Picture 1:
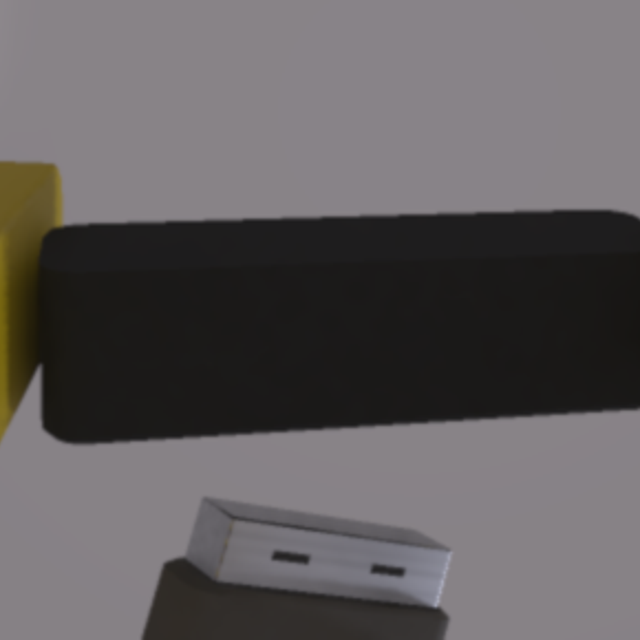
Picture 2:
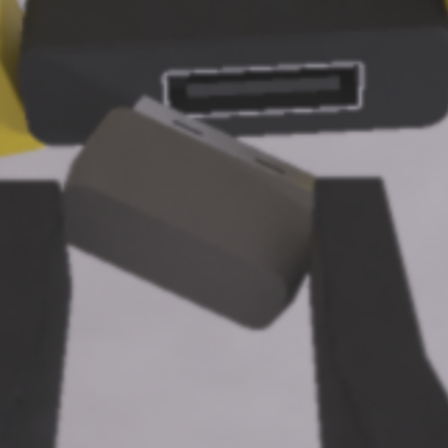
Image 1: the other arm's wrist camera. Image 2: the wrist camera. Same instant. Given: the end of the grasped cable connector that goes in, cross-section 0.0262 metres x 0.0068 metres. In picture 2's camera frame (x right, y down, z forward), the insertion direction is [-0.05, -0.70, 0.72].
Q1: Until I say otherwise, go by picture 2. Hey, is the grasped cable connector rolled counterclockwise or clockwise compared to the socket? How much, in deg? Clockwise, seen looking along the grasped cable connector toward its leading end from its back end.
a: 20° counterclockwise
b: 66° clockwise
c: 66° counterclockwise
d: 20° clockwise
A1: d
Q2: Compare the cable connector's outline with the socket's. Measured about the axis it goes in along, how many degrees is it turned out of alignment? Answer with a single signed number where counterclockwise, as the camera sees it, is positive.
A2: -20 degrees
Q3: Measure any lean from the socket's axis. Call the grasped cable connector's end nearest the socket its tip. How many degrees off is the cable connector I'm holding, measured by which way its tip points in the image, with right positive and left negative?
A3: 17°
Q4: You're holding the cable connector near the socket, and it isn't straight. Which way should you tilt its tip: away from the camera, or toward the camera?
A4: toward
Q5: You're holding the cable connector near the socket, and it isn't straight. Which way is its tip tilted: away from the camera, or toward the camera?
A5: away
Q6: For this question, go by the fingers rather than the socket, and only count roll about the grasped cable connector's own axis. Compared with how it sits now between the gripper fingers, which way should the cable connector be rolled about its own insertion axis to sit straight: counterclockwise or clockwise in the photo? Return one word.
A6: counterclockwise
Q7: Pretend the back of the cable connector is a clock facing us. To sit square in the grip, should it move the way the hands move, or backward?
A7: It should move backward, 20°.
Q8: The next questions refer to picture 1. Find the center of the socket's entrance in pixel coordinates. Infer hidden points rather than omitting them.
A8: [393, 394]
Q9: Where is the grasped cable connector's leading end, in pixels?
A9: [331, 523]
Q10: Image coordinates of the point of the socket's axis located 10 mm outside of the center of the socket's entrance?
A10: [390, 490]
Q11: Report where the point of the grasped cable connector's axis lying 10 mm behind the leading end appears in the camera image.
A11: [303, 624]
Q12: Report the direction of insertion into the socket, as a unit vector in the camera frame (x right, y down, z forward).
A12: [0.03, -0.99, -0.16]
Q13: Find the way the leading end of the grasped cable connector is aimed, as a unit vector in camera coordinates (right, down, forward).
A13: [0.27, -0.96, 0.12]
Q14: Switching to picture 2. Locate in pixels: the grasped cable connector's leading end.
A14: [225, 158]
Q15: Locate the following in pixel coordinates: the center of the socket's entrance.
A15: [263, 90]
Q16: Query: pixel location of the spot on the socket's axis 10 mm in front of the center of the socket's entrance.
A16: [268, 136]
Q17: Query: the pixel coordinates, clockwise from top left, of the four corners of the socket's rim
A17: [165, 74], [360, 64], [358, 106], [168, 116]
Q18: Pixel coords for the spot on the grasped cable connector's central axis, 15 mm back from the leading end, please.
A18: [194, 214]
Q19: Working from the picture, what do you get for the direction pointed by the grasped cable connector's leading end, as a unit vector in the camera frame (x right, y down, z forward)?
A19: [0.26, -0.52, 0.82]
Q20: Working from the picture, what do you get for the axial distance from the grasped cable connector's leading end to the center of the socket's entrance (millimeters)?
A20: 13.3
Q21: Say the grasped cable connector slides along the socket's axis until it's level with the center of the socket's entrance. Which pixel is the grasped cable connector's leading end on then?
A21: [221, 95]
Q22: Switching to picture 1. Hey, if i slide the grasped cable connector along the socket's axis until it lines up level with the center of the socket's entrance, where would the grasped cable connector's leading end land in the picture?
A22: [333, 396]
